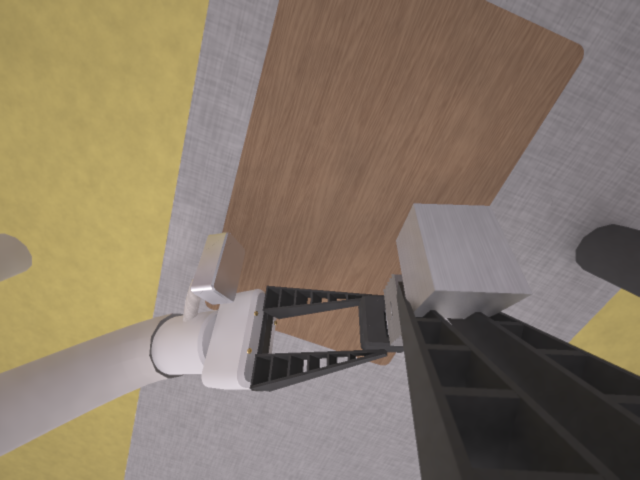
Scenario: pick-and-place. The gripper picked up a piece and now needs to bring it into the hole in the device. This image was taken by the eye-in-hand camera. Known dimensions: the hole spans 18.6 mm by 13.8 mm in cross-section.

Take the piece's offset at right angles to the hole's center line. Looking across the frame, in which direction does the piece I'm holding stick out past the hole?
To the left.
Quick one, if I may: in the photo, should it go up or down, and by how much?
Up, 3.9 mm
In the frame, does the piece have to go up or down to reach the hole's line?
It has to go up in the frame.
